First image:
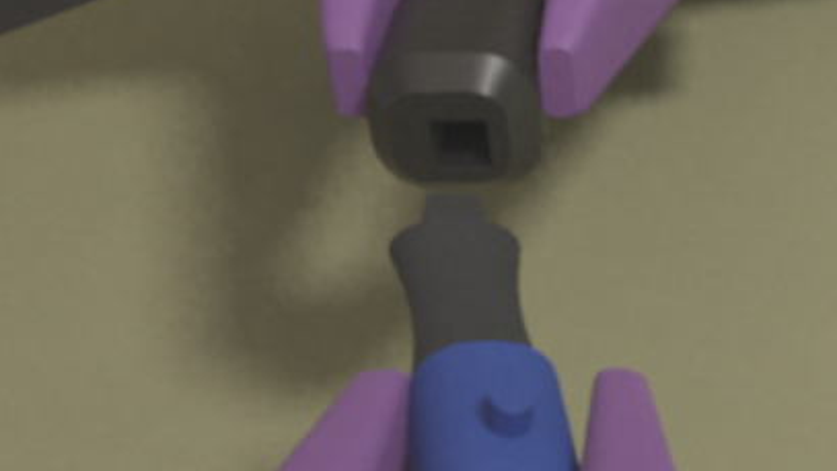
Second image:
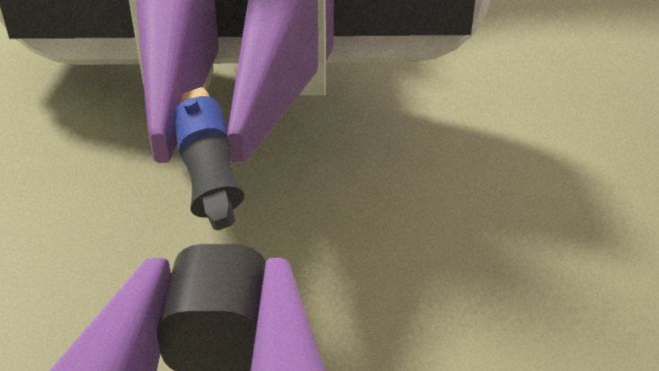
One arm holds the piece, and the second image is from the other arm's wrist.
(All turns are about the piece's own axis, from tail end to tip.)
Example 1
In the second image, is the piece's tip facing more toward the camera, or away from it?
toward
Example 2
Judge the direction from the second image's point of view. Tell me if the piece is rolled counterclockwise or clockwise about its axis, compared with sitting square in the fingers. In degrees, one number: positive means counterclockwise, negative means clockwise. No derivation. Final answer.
13.2
